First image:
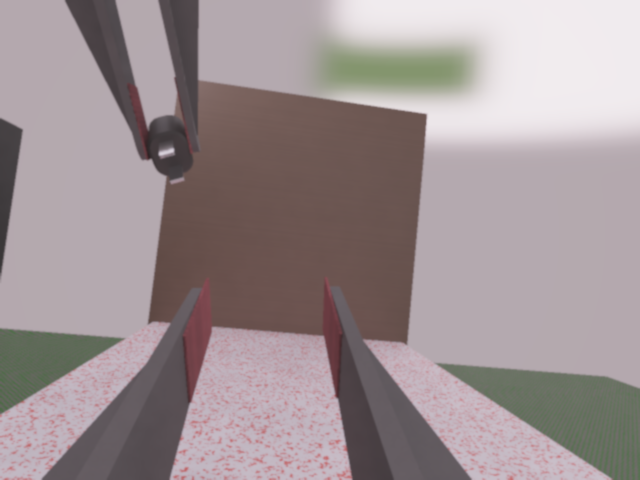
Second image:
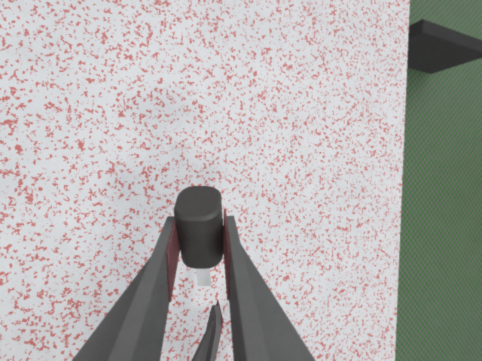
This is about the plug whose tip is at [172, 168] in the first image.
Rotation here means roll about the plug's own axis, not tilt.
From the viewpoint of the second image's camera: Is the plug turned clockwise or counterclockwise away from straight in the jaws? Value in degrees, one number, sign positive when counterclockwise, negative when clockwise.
-5.3
